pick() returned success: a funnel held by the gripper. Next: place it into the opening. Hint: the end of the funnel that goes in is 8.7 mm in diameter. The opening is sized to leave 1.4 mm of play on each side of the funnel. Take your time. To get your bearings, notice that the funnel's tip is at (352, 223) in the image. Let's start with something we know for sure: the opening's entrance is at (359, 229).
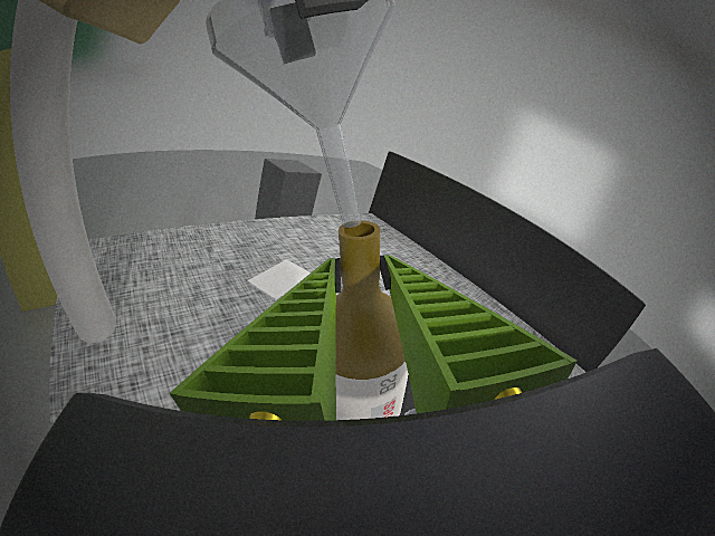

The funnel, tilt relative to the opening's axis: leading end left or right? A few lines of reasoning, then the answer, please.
Leading end at (352, 223)
50 mm back along its center line: (319, 92)
If it were straight, that would be at (346, 88)
The difference has a component of 27.4 px left
At about 3.07 px/mm, that's 27.4 / 3.07 = 8.9 mm
Its rear end leans asin(8.9 / 50) = 10° that way, so its leading end points right
=> right
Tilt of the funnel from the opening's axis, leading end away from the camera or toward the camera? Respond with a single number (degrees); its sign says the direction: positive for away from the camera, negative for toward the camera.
-3
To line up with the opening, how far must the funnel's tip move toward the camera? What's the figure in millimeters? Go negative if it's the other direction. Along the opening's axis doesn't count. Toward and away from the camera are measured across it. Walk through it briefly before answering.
Leading end at (352, 223), opening at (359, 229)
Gap along the axis ≈ 0.8 mm
Pushed straight in, it lands at (352, 225)
Its miss has a component of 4.1 px away from the camera
Scale that way ≈ 1.19 px/mm
Offset = 4.1 / 1.19 = 3.4 mm
=> +3.4
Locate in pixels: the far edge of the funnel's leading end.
(352, 220)
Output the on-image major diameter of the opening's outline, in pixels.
31 px
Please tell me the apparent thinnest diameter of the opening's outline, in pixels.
14 px
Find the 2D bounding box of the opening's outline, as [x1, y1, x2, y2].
[344, 222, 374, 236]
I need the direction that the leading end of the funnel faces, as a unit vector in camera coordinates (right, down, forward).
[0.21, 0.82, 0.53]
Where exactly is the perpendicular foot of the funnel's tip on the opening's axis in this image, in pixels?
(359, 227)
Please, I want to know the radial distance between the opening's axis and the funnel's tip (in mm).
4.3 mm
